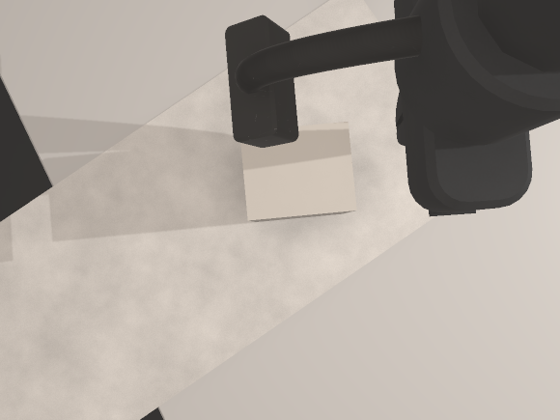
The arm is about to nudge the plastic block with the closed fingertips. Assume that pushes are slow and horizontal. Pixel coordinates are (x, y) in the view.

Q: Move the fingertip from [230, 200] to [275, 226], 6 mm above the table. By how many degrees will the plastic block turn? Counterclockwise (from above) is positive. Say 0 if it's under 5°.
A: 20

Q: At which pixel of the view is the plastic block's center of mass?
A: [297, 177]

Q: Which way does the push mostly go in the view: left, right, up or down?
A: right
